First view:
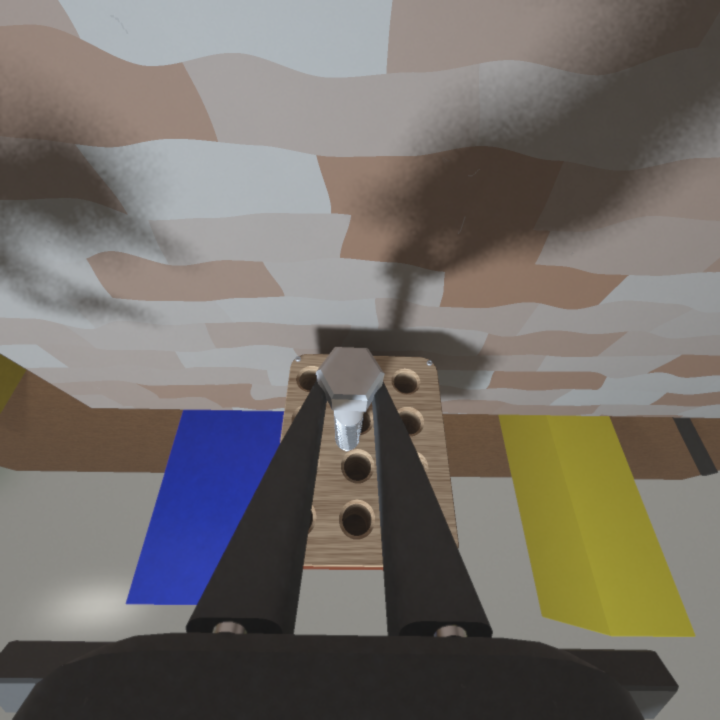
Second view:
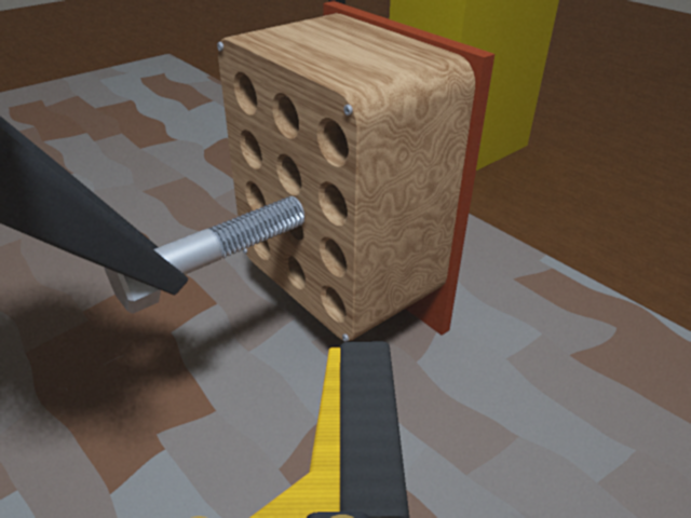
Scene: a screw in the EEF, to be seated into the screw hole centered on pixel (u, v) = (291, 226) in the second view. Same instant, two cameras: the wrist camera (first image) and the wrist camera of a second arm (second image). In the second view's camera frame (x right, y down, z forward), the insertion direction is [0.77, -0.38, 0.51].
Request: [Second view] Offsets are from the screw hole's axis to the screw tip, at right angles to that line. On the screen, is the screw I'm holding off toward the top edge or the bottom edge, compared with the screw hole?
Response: top

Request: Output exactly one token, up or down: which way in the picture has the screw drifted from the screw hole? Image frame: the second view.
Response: up

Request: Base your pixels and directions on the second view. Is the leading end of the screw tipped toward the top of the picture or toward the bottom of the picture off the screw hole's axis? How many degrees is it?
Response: 0°

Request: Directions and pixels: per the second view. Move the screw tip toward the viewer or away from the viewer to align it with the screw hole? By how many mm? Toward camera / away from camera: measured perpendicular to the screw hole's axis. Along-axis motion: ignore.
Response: 14.1 mm away

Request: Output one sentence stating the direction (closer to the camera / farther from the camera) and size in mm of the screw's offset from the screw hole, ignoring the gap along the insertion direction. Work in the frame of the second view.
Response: The screw is 14.1 mm closer to the camera.
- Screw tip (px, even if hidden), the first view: (347, 439)
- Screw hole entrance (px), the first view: (358, 420)
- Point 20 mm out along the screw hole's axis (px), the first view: (359, 408)
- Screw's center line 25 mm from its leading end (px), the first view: (348, 426)
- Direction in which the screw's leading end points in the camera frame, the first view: [-0.05, 0.51, 0.86]
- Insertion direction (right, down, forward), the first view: [-0.04, 0.52, 0.86]
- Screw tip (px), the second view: (296, 210)
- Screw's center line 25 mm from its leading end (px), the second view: (253, 227)
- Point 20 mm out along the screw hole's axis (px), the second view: (259, 240)
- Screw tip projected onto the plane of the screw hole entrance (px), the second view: (298, 209)
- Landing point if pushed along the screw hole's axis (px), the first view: (347, 439)
